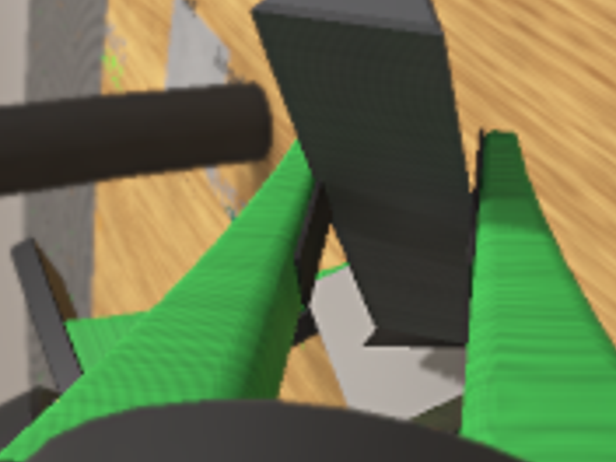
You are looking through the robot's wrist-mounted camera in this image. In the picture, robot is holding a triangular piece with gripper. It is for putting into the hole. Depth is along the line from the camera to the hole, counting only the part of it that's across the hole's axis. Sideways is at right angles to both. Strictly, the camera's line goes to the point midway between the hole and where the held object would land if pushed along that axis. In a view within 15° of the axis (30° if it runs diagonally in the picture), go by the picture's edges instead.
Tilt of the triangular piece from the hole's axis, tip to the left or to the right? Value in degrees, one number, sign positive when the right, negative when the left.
-5
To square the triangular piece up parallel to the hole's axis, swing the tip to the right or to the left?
Right
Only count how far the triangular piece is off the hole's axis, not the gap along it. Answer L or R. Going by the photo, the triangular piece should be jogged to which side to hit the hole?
L
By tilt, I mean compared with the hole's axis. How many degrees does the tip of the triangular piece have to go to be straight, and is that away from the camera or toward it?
6°, toward the camera
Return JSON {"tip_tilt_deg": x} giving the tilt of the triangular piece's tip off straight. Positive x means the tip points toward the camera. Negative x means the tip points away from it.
{"tip_tilt_deg": -6}
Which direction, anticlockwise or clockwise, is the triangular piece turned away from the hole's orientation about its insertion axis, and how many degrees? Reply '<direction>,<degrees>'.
clockwise,7
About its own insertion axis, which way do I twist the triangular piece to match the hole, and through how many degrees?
Counterclockwise, through 7 degrees.
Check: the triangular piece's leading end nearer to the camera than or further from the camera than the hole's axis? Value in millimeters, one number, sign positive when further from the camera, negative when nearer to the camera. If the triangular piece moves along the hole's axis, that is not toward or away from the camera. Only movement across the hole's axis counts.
-5.7
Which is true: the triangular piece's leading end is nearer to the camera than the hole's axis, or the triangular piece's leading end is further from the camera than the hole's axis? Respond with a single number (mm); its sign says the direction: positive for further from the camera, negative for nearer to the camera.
-5.7
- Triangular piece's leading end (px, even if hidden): [445, 307]
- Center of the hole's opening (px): [425, 316]
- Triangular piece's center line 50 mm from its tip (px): [397, 123]
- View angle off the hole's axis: 32°
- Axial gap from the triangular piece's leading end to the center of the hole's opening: 8.6 mm
